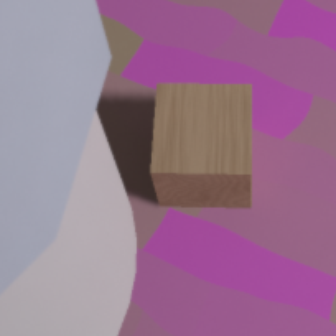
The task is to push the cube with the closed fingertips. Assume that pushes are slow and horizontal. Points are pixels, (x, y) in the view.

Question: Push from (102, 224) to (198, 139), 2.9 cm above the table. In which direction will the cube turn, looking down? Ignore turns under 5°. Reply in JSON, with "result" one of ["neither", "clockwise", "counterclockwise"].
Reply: {"result": "neither"}
